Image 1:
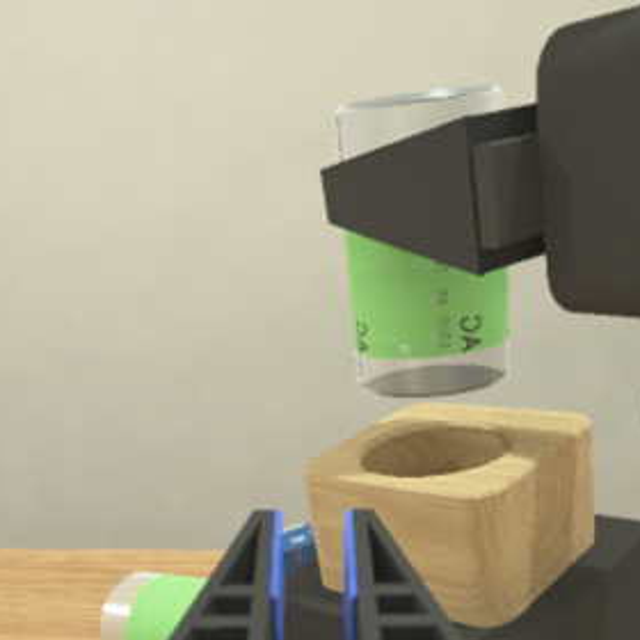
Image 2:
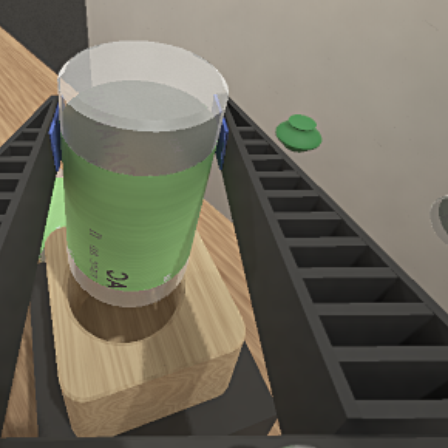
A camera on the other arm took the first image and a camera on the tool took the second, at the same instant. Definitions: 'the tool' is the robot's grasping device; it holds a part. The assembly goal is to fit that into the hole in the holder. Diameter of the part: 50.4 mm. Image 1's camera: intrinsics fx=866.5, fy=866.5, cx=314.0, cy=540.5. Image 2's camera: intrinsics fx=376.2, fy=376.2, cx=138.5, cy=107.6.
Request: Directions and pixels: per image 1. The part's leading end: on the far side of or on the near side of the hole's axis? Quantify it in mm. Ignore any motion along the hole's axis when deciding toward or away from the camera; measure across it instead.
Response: 0.6 mm to the far side
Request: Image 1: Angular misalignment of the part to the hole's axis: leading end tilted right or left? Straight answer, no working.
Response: left
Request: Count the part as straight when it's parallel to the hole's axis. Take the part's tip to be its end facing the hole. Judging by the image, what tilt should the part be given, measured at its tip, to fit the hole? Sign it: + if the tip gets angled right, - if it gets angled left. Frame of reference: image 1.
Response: 3°
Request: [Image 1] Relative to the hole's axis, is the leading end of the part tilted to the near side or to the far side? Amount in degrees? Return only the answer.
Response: 2° to the near side
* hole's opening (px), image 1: (434, 446)
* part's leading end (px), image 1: (433, 379)
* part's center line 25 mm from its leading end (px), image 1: (429, 304)
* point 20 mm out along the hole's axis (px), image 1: (427, 390)
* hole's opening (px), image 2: (124, 279)
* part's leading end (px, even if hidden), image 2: (128, 250)
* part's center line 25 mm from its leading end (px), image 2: (131, 210)
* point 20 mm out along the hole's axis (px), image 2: (123, 253)
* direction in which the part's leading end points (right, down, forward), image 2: [-0.07, 0.82, 0.56]
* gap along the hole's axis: 23.3 mm
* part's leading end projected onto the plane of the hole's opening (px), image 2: (128, 281)
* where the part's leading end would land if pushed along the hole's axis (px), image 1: (440, 445)
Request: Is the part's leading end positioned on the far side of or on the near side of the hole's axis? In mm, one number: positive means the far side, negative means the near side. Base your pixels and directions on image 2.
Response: -1.0
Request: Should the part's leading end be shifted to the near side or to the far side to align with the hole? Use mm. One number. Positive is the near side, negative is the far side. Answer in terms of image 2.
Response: -1.0
